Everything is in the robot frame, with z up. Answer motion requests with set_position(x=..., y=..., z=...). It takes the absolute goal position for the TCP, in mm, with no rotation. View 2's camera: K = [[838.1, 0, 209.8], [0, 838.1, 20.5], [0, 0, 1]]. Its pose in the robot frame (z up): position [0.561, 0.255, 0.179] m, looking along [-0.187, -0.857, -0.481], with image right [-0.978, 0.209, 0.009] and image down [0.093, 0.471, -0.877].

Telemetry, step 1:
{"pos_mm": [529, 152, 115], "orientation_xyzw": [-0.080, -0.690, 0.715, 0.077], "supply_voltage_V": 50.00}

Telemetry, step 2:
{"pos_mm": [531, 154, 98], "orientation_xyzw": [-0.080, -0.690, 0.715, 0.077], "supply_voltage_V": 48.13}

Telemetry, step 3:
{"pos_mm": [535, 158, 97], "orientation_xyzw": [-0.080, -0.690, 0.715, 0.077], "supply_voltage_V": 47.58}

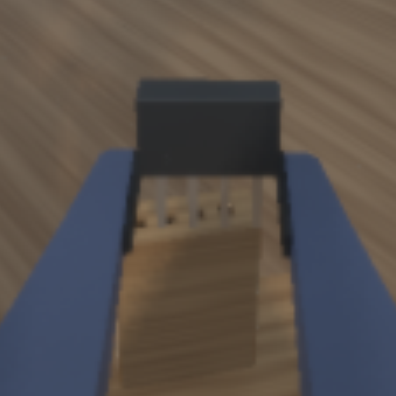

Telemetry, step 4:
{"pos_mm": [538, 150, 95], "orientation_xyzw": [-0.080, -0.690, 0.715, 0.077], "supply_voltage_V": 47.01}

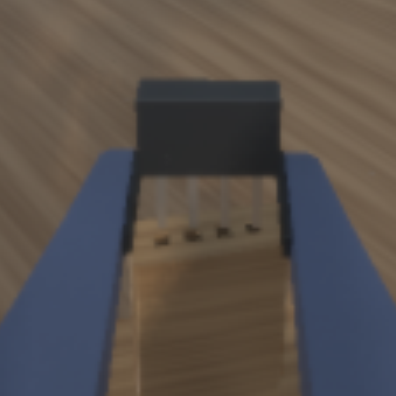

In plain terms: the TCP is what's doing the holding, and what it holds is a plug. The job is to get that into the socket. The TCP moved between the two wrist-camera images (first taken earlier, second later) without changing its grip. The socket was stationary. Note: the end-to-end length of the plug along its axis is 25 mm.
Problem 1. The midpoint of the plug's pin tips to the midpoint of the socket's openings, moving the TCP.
set_position(x=538, y=150, z=93)
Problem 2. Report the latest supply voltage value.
47.01 V
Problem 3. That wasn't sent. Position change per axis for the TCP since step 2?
[7, -4, -3]
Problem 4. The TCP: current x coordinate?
538
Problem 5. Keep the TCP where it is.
set_position(x=538, y=150, z=95)
